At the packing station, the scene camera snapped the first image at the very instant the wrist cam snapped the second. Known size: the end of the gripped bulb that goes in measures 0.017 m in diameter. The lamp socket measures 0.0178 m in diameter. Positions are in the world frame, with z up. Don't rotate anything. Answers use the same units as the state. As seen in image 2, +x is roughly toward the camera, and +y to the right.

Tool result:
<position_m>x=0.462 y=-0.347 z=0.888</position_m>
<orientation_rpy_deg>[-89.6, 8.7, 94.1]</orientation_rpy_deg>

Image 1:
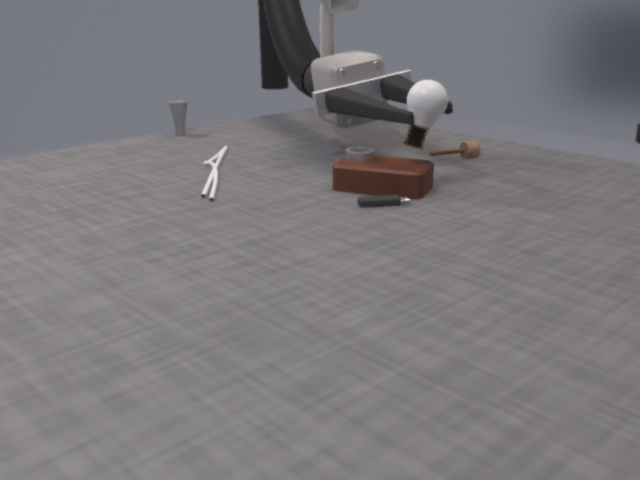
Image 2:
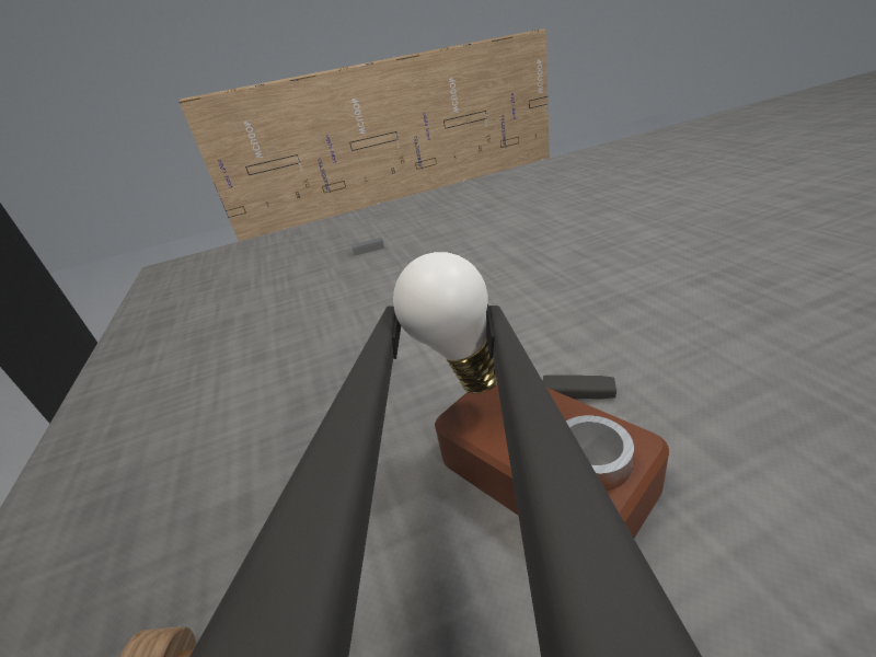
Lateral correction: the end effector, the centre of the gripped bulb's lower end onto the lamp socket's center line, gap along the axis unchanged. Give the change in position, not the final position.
x=0.028 y=0.033 z=0.000
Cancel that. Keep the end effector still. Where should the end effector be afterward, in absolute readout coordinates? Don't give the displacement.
x=0.462 y=-0.347 z=0.888
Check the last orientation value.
[-89.6, 8.7, 94.1]
